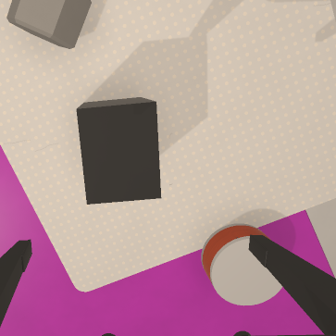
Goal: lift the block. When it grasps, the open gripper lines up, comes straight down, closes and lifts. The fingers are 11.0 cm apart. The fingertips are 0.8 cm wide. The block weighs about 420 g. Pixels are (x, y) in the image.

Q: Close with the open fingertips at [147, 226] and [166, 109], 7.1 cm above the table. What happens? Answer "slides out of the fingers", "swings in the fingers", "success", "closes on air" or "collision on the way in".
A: slides out of the fingers
